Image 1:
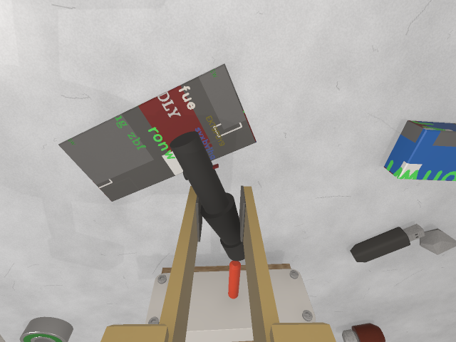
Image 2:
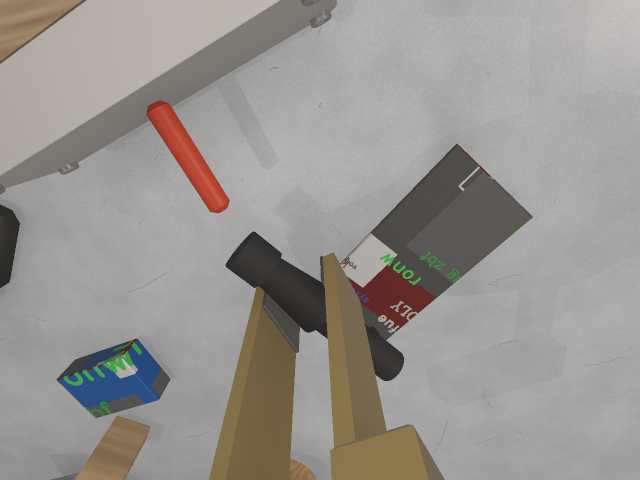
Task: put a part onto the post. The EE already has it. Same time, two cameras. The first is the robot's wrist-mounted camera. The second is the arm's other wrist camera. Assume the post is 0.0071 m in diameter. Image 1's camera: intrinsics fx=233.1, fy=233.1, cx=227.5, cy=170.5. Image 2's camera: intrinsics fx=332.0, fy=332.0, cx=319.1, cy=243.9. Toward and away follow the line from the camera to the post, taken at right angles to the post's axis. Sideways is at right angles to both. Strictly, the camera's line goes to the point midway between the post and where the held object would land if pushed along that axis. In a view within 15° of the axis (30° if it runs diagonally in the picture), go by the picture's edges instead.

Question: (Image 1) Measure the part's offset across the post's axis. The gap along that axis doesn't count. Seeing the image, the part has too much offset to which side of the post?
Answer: The right
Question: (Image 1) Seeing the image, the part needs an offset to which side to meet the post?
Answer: The left
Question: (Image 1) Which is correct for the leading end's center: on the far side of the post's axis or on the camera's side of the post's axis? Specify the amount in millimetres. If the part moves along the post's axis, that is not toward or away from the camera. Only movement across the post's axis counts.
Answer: camera's side, 0.7 mm
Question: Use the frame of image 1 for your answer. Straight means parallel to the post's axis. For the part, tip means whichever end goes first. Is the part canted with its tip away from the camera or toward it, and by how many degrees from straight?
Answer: Tip away from the camera, 3°
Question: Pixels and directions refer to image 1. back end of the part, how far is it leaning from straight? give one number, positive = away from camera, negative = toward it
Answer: -3°
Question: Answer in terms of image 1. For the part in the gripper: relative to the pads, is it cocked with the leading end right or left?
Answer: right
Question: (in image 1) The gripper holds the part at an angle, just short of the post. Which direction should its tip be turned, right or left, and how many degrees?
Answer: Left, 21 degrees
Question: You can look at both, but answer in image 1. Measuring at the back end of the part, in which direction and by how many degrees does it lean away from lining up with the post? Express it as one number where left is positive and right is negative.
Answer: +21°
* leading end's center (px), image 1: (239, 249)
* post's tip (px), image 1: (235, 263)
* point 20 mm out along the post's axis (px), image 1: (236, 240)
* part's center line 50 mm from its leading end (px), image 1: (206, 183)
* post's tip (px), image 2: (222, 210)
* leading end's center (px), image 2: (239, 248)
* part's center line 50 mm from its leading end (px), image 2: (347, 331)
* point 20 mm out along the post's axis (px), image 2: (254, 260)
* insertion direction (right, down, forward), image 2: [-0.44, -0.82, -0.37]
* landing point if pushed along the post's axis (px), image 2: (216, 213)
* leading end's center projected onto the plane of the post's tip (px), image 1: (238, 264)
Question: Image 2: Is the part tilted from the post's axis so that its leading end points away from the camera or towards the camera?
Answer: away
